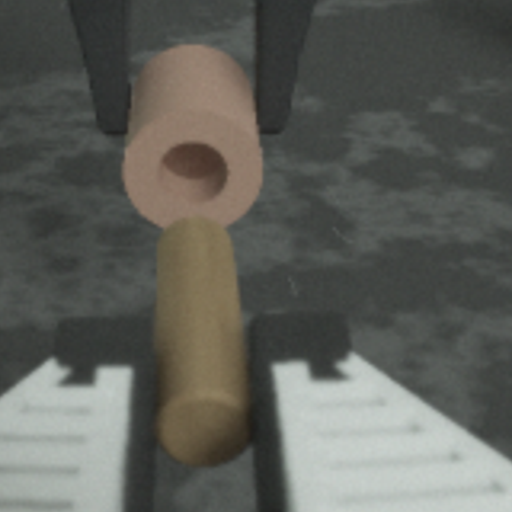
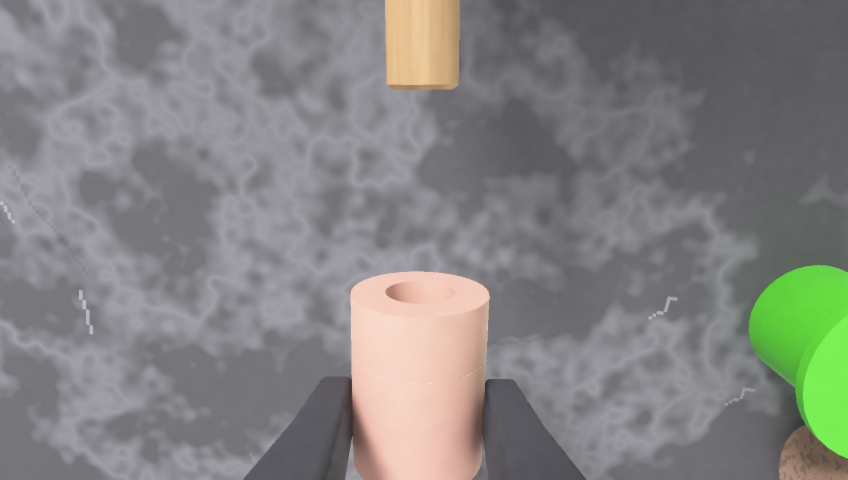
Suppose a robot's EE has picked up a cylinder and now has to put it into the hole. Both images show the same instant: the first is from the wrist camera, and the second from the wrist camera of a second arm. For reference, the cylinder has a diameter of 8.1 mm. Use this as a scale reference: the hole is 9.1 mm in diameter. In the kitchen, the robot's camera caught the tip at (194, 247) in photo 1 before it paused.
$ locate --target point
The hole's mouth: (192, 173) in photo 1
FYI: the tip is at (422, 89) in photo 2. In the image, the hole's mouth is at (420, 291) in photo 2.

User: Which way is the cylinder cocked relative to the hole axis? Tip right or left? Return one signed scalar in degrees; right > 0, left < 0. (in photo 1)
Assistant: -1
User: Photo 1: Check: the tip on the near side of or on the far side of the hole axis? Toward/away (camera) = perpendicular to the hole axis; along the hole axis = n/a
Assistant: Near side
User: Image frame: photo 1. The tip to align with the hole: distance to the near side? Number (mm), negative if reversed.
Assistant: -4
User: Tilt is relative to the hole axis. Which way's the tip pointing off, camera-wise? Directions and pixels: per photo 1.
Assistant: Away from the camera.
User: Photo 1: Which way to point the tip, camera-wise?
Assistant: Toward the camera.
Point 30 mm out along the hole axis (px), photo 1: (194, 299)
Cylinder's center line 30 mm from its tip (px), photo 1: (204, 411)
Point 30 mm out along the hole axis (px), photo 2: (424, 49)
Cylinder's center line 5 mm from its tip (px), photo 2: (422, 42)
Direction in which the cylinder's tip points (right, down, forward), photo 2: [0.00, 0.96, 0.28]
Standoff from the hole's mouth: 25 mm
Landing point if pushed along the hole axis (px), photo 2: (419, 301)
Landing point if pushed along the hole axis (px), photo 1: (193, 147)
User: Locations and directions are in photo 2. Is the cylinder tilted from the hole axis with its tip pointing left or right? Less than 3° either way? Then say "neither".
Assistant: neither
